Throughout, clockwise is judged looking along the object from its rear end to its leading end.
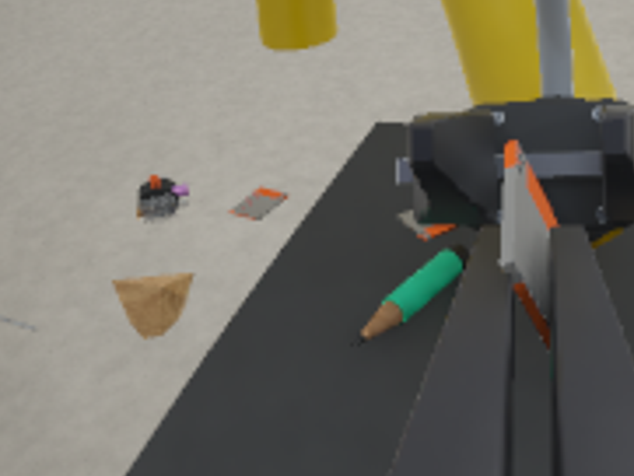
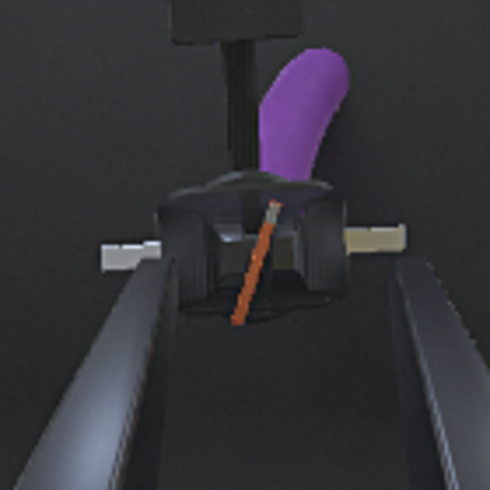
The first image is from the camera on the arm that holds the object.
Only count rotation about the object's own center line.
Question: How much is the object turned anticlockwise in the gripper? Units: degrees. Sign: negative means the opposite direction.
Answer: 22
